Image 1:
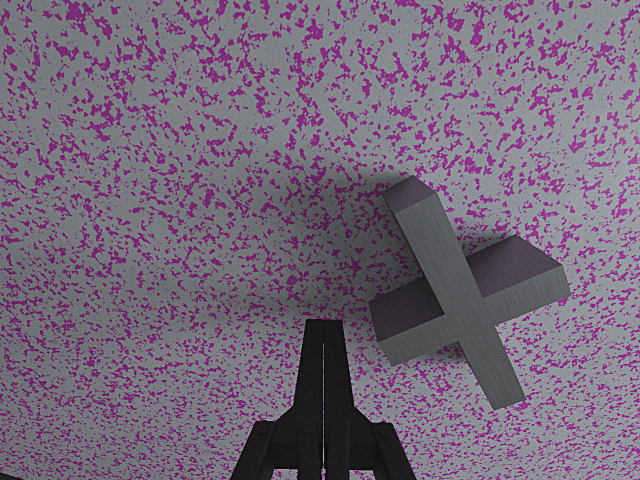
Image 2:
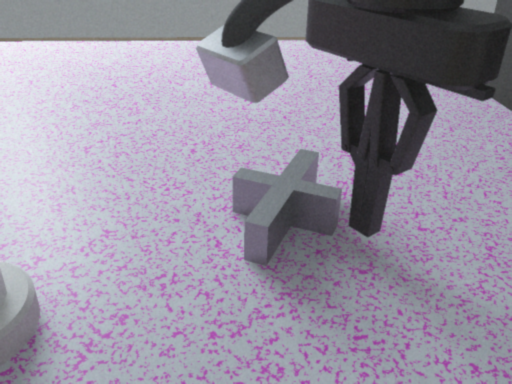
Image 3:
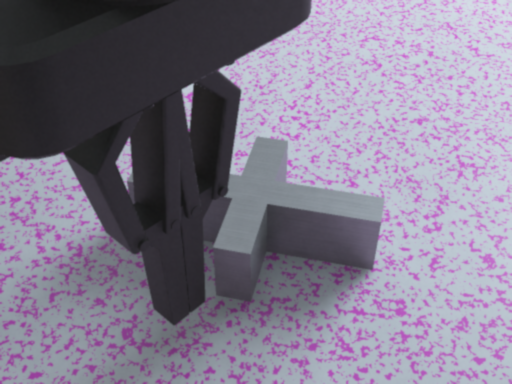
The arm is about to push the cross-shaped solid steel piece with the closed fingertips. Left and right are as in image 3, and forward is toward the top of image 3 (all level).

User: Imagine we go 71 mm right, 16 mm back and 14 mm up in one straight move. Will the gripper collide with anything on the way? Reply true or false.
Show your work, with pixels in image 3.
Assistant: Path of the gripper's tip: (179, 304) to (344, 313)
Height above the table: 20 mm to 34 mm
Nothing is in the way.
Answer: false
